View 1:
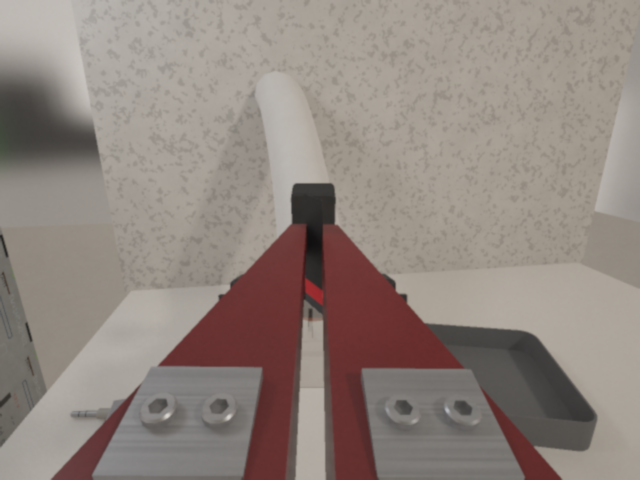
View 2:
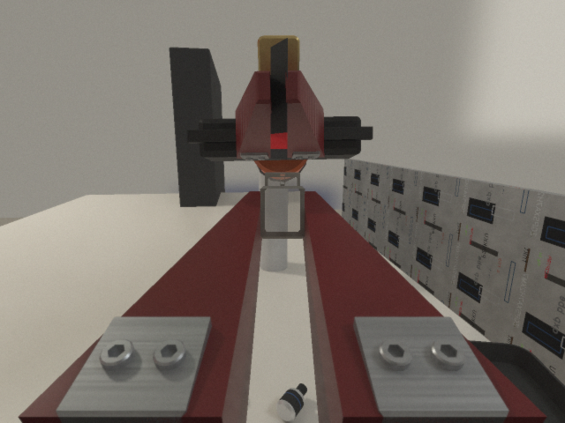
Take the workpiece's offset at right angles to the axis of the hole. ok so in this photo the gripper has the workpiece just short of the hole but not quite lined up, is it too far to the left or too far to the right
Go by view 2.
too far to the left
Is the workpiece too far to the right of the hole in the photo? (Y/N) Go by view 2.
N
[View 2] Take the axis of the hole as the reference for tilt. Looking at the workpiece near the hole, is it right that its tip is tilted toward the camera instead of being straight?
No
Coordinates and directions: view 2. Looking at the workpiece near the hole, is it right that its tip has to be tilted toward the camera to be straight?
Yes
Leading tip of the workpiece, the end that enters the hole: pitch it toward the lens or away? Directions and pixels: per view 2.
Toward the lens
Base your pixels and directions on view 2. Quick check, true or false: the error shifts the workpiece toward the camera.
False
